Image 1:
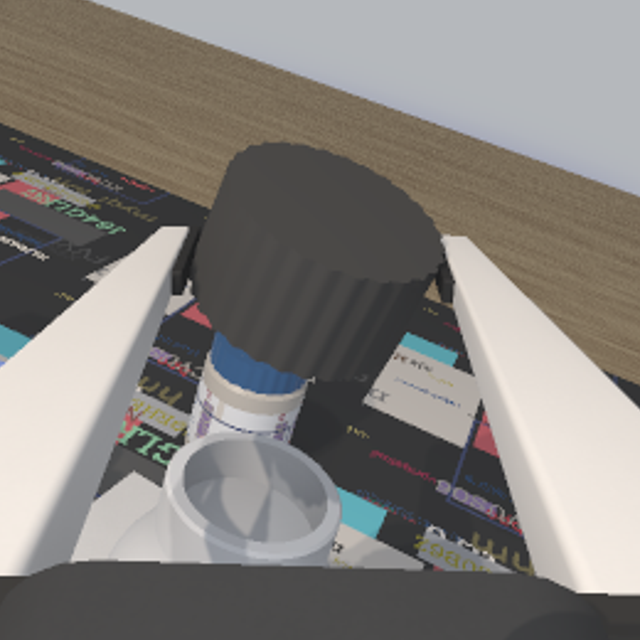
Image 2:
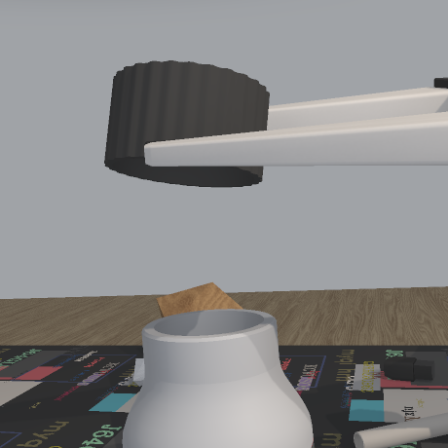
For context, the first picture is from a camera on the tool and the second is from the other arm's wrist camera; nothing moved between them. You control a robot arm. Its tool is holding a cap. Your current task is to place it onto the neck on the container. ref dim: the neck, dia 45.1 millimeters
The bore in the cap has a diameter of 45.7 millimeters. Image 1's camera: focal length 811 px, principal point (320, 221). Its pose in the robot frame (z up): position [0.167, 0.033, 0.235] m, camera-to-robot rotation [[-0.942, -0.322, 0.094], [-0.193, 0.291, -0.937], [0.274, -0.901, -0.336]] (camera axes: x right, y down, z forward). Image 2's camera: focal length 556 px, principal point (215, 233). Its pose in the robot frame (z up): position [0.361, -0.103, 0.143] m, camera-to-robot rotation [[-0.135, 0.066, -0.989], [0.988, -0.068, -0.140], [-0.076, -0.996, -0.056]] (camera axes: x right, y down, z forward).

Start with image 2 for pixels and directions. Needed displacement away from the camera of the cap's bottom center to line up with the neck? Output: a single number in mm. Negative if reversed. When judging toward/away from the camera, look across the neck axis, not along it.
4.2
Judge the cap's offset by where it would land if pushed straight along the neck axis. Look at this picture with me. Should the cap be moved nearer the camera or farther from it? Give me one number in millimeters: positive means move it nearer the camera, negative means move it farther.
-4.2 mm
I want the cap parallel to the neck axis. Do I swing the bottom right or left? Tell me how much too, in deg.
Right, 10 degrees
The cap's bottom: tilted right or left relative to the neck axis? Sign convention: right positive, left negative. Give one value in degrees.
-10
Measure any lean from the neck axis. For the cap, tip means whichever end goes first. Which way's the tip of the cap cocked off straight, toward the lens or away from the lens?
Toward
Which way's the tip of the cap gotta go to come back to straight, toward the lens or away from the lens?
Away
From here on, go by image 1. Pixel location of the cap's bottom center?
(293, 300)
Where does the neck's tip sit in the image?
(256, 486)
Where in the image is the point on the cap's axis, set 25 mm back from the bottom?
(334, 215)
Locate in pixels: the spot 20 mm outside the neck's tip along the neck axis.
(277, 421)
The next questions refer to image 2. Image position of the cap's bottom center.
(183, 173)
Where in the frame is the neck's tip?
(209, 322)
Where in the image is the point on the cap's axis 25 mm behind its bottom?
(191, 98)
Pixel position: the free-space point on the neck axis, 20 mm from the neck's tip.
(204, 262)
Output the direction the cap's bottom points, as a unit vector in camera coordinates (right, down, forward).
[-0.09, 0.99, -0.07]
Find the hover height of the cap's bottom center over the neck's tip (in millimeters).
49.7 mm
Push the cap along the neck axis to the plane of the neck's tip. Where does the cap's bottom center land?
(195, 326)
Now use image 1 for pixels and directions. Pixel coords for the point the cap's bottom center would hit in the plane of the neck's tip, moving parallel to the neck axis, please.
(241, 471)
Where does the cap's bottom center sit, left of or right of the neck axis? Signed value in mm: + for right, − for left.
-4.6
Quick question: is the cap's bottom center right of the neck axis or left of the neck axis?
Left
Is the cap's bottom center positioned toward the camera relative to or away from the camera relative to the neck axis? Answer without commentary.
Away
